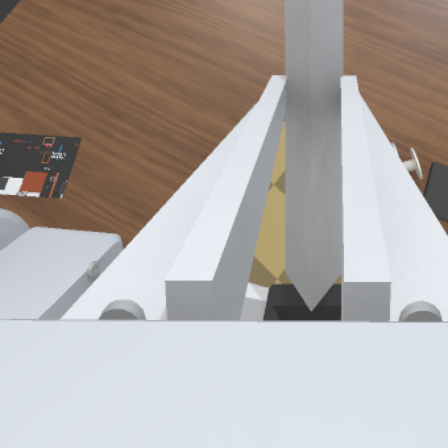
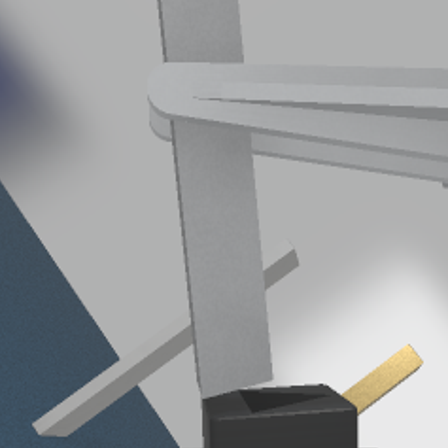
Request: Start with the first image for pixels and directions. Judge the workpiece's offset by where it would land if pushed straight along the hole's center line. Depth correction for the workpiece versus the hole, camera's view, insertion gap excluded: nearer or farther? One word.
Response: nearer

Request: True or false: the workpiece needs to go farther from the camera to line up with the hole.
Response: False

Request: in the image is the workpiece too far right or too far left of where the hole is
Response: too far right

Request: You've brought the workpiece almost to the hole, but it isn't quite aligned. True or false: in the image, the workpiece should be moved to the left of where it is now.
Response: True

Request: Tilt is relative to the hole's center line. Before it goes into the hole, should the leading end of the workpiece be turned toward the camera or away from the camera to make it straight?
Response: away

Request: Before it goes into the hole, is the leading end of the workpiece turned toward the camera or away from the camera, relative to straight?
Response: toward
